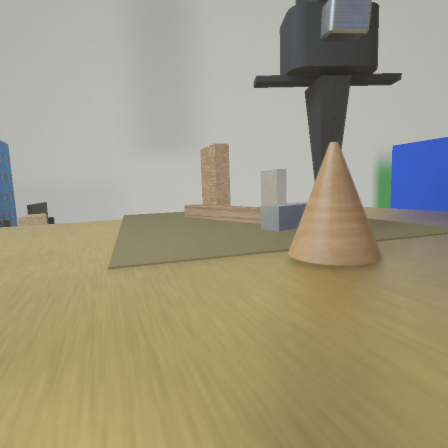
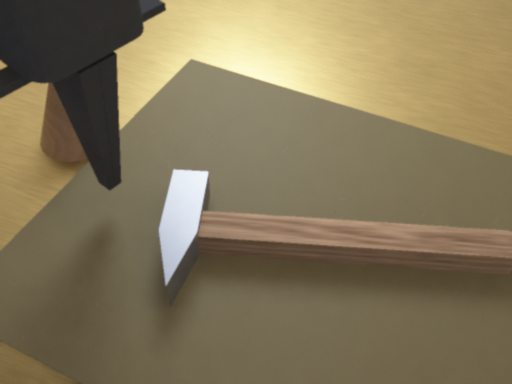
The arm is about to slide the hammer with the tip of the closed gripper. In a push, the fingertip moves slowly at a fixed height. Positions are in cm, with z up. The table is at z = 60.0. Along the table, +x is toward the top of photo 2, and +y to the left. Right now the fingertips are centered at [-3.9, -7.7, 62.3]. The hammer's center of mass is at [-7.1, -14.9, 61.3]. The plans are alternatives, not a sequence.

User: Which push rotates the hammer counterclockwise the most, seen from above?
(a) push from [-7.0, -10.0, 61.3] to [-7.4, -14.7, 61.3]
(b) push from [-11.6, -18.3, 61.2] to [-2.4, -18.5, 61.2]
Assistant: (b)

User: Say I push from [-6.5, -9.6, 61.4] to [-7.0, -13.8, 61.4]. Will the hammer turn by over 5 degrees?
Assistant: No
